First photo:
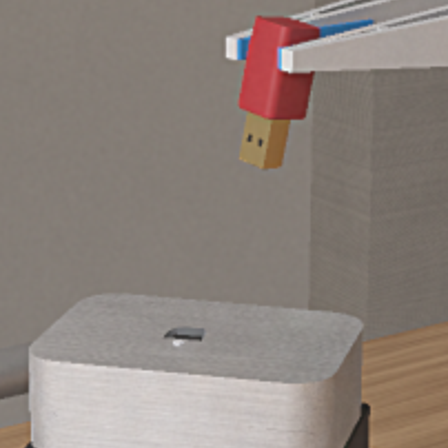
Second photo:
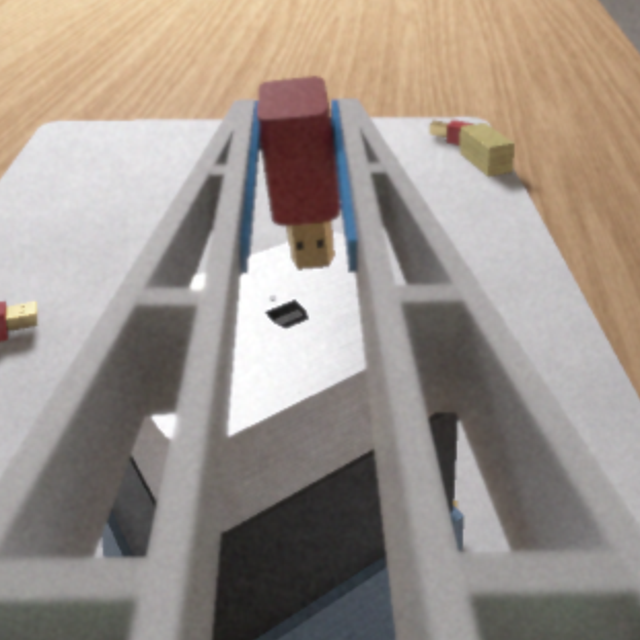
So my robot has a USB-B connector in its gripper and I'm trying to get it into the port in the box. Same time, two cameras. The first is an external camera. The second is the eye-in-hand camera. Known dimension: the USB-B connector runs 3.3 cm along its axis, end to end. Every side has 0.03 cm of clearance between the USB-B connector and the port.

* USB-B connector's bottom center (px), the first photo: [262, 164]
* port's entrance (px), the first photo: [186, 333]
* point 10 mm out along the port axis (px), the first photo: [186, 290]
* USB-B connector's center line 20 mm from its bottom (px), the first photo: [278, 79]
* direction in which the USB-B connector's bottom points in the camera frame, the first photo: [-0.21, 0.95, 0.25]
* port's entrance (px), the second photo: [288, 314]
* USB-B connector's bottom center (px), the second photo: [312, 255]
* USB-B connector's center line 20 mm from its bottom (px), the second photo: [300, 163]
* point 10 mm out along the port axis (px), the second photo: [287, 275]
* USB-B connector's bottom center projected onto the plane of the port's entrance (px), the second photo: [314, 407]
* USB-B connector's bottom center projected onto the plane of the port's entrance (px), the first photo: [260, 301]
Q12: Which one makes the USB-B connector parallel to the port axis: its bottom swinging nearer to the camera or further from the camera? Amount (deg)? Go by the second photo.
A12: 8.0° nearer
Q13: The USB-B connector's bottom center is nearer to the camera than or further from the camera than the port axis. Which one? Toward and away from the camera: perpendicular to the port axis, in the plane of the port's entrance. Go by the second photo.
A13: nearer
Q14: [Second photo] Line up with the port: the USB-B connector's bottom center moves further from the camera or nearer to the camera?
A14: further
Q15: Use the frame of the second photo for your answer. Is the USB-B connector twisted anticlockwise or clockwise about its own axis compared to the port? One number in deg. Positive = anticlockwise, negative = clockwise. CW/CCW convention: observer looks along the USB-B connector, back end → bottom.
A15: -32.1
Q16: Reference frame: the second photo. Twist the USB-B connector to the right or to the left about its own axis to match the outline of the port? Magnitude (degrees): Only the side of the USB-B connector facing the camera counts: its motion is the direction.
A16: 32.1° right
